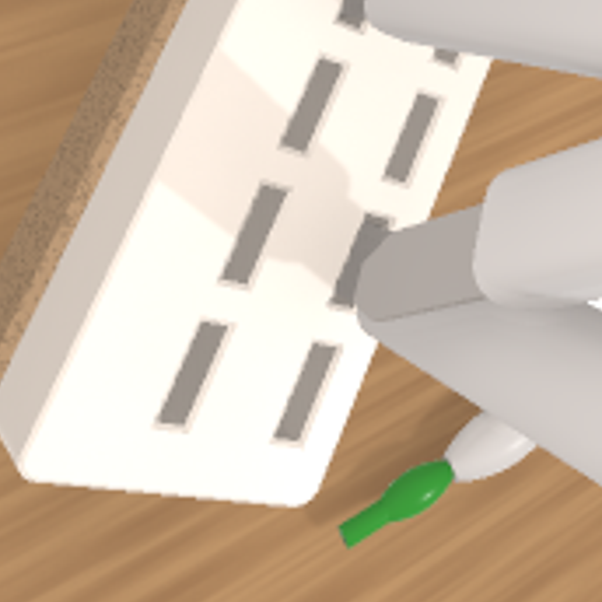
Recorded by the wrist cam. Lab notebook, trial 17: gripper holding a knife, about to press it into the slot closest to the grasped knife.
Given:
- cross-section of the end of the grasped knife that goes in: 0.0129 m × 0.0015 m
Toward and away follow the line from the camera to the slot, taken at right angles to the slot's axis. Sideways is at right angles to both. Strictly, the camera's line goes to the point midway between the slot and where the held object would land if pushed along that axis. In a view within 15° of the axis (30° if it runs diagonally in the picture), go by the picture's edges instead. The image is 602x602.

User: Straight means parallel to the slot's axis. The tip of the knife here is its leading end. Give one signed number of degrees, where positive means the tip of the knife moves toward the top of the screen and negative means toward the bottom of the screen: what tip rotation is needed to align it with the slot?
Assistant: 19
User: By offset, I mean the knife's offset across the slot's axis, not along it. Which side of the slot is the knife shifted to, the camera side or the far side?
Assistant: The far side, 6.0 mm.
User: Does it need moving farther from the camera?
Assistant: No.
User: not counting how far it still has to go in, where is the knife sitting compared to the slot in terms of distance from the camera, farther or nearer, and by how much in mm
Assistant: farther, 6.0 mm
